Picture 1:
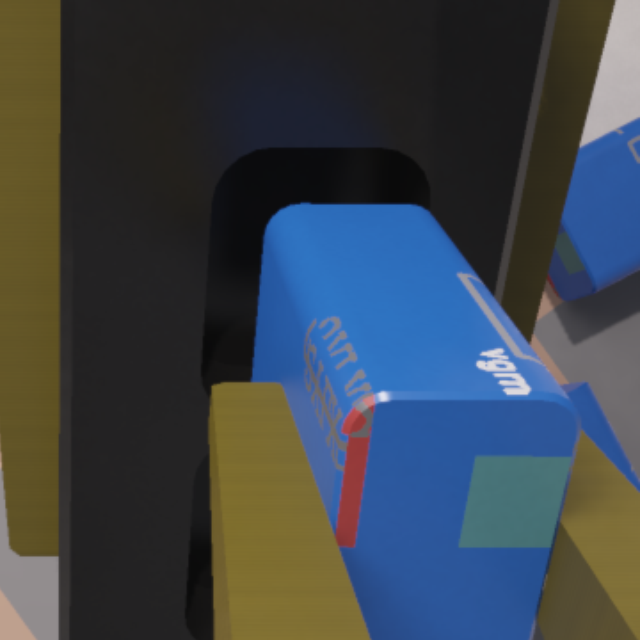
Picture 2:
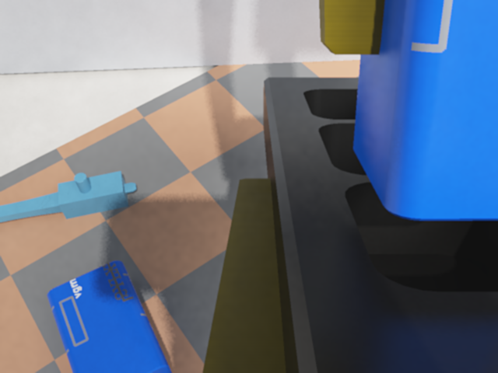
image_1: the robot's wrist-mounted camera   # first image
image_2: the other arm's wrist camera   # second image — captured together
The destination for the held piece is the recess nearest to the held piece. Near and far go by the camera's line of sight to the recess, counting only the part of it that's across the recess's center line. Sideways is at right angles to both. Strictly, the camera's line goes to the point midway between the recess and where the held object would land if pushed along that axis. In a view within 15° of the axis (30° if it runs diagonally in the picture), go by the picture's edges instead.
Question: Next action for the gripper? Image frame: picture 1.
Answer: It's lined up and straight, so push it straight in.
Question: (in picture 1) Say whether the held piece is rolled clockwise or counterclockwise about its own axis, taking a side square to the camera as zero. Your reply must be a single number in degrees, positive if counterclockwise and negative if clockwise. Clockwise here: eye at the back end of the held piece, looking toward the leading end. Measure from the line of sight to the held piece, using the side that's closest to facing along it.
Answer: -28
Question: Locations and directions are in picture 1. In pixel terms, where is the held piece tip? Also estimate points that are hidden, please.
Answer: (339, 323)
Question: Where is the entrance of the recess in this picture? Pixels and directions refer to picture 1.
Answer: (311, 290)
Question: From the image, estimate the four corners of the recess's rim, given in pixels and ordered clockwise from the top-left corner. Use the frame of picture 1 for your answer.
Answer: (215, 146), (439, 148), (397, 418), (197, 417)
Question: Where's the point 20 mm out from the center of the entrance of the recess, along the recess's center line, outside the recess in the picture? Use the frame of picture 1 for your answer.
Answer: (345, 371)
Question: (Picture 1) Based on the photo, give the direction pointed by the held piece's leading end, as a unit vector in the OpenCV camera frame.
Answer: [0.00, -0.49, 0.87]
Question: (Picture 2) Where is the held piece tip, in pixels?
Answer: (433, 177)
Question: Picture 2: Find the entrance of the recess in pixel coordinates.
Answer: (442, 225)
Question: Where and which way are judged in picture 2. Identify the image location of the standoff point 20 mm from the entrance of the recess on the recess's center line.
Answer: (463, 82)
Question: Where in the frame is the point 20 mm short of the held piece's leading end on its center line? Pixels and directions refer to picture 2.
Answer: (454, 24)
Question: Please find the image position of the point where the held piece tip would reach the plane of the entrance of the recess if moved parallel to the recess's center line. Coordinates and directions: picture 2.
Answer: (426, 223)
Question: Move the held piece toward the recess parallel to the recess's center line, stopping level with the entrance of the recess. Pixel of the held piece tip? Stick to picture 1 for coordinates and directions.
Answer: (327, 297)
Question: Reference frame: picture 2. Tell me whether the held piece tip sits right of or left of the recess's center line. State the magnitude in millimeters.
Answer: left, 2.1 mm
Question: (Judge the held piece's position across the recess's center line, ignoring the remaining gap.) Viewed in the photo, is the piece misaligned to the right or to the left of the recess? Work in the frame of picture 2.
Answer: Left
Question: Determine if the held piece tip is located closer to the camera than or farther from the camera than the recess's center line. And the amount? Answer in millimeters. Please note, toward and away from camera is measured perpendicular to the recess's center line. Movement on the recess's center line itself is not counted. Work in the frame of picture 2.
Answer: farther, 0.1 mm
